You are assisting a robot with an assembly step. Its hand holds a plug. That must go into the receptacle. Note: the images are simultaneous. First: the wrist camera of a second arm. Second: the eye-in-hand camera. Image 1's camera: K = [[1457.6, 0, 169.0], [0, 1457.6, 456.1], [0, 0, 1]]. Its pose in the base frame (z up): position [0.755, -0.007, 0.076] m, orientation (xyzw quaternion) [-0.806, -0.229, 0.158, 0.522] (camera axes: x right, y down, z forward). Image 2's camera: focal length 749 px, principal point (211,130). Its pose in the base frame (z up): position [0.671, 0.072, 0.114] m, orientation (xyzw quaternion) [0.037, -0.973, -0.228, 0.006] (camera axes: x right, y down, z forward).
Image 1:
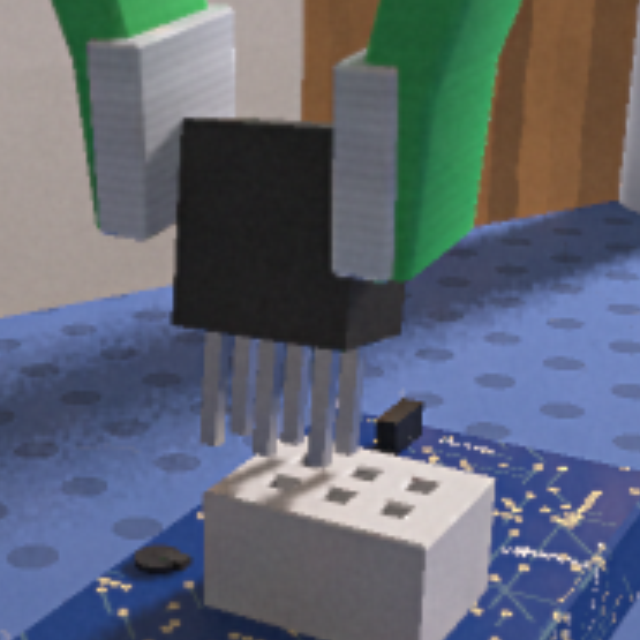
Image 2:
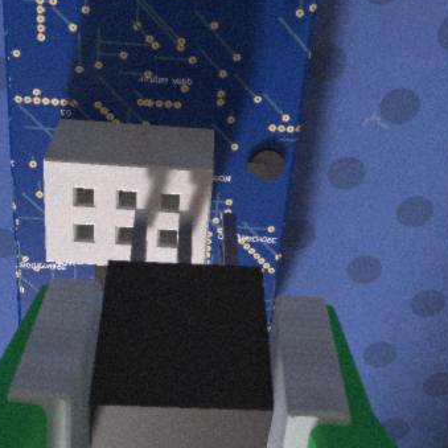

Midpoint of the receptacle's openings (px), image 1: (350,483)
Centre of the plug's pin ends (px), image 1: (278,448)
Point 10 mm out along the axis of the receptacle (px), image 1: (353,412)
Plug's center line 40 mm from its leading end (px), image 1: (299,143)
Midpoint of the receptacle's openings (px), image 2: (126,218)
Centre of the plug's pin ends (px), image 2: (184,231)
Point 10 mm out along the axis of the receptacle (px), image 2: (120,249)
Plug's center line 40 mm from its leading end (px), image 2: (179,426)
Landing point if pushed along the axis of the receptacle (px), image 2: (184,224)
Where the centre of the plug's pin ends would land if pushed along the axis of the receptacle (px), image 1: (278,464)

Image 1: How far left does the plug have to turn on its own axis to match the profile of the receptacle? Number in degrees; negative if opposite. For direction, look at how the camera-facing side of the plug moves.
0.0

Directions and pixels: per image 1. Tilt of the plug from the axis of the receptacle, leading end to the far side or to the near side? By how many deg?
Near side, 9.4 deg

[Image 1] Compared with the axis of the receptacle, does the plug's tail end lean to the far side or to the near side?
Far side

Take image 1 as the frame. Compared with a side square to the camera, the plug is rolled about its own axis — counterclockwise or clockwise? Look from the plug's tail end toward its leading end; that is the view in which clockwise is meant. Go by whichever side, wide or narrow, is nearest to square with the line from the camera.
Clockwise

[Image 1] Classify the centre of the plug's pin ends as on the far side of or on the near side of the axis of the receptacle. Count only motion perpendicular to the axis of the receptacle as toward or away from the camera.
Far side

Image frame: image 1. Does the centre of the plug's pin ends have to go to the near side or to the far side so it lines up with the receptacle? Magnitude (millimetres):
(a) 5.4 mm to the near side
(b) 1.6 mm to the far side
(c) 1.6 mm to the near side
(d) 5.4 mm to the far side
a

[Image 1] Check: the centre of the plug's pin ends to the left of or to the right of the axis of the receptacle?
Left

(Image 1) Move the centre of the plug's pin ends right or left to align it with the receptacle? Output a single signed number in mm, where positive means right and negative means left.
+9.6

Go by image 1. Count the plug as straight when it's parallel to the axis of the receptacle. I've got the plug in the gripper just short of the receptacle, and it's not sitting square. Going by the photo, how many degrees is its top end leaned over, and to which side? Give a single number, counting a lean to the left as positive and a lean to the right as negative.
-2.7°

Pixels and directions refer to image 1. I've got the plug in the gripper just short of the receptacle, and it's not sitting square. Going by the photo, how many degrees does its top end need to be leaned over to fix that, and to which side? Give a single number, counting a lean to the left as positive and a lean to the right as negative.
2.7°

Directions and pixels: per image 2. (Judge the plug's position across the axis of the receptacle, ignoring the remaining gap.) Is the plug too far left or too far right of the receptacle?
right

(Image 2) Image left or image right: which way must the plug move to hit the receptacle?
Image left
